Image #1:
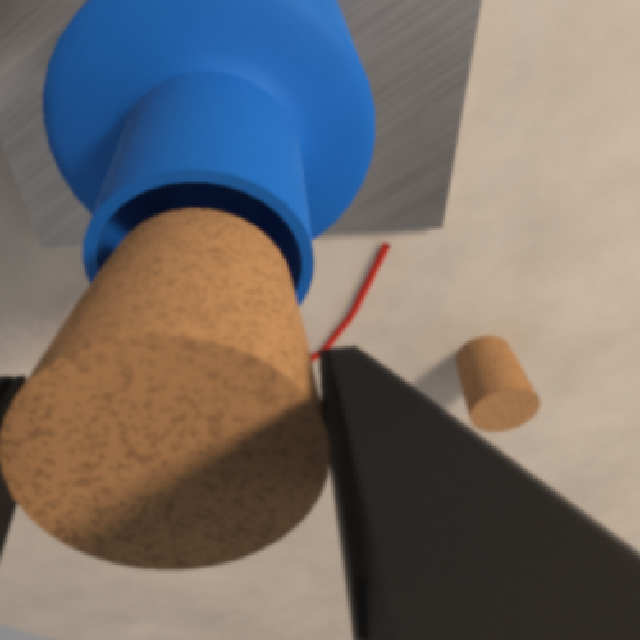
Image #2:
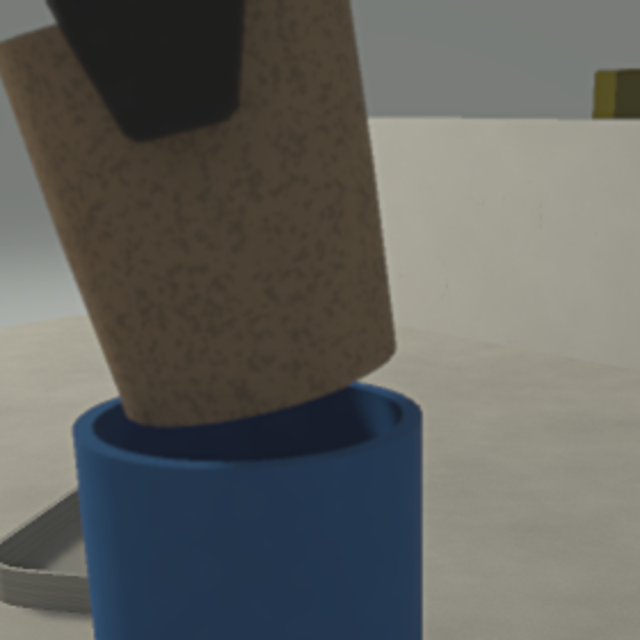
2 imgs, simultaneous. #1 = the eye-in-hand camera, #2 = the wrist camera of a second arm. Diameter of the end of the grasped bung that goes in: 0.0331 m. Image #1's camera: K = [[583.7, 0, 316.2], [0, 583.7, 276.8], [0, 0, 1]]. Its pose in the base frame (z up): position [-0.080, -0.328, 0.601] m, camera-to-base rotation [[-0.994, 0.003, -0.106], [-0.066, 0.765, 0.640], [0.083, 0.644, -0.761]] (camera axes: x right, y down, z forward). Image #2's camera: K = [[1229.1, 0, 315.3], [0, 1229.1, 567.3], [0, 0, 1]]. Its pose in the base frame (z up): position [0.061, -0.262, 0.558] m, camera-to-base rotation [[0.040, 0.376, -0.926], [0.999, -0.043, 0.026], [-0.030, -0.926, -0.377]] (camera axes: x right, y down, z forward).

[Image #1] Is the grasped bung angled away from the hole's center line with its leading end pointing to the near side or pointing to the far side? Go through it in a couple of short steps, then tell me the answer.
Leading end at (200, 293)
30 mm back along its center line: (179, 419)
If it were straight, that would be at (184, 451)
The difference has a component of 27.6 px to the near side
At about 4.81 px/mm, that's 27.6 / 4.81 = 5.7 mm
Its tail end leans asin(5.7 / 30) = 11° that way, so its leading end points to the far side
=> far side
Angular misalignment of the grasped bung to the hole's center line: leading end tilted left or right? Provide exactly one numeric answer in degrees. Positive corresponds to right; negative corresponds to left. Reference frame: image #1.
2
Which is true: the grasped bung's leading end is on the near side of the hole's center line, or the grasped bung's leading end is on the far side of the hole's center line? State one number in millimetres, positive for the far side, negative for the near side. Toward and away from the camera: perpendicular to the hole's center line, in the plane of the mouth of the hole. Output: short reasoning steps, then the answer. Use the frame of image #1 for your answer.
Image #1: leading end at (200, 293), hole at (201, 269)
Image #2: leading end at (260, 376), hole at (248, 416)
Let g be the gap along the axis, d the offset away from image #1's camera, and s the offset to the right in image #1
s ≈ 0.3 mm
In image #1 it looks 4.0 mm out along the axis: 0.64 g + 0.77 d = 4.0
In image #2 it looks 4.2 mm out along the axis: 0.97 g - 0.04 d + 0.26 s = 4.2
Solving: g = 4.3 mm, d = 1.6 mm
=> 1.6
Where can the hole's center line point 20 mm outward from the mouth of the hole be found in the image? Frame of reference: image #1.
(192, 357)
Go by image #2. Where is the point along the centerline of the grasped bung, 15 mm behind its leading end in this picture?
(226, 238)
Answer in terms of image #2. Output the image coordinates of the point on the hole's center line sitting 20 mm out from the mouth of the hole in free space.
(238, 229)
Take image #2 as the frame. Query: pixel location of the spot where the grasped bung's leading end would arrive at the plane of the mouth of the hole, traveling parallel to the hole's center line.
(262, 415)
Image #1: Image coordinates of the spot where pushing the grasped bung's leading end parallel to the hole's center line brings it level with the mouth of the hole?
(202, 276)
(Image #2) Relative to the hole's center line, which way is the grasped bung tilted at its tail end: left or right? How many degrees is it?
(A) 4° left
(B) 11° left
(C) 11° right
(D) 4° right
B
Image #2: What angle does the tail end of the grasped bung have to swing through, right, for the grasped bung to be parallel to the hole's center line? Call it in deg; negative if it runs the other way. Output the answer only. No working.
11
